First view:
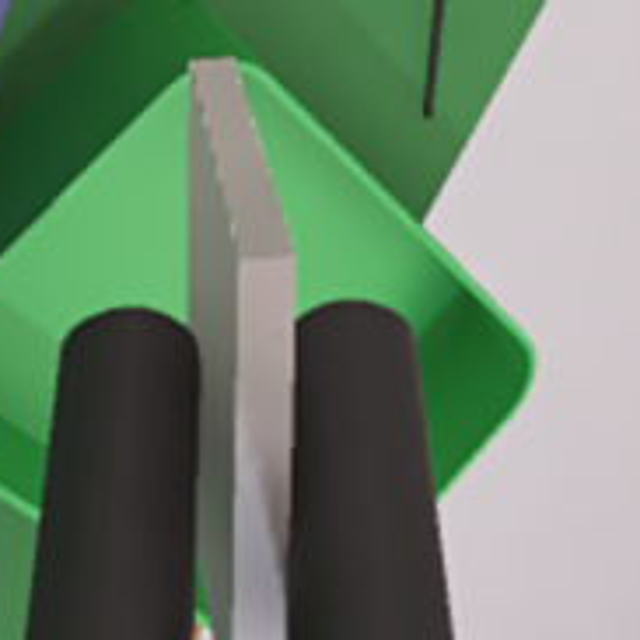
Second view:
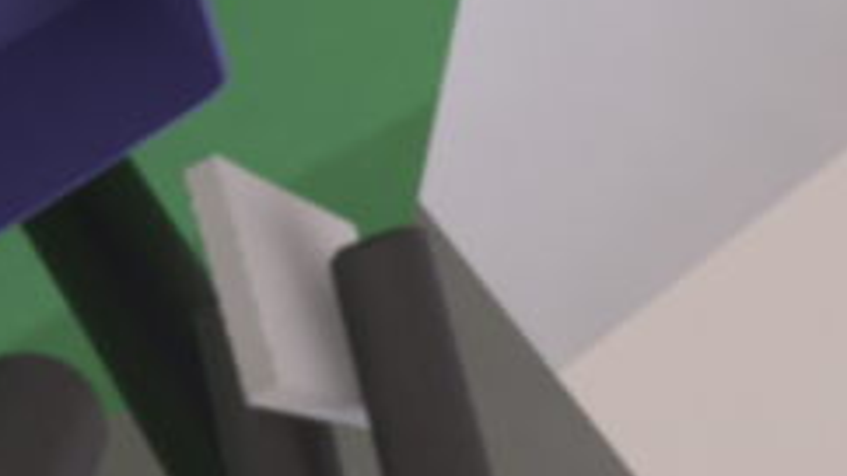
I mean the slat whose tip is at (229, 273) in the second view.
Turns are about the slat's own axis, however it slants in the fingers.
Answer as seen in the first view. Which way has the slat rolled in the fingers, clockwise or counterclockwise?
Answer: counterclockwise

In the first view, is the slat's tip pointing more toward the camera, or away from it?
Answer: toward
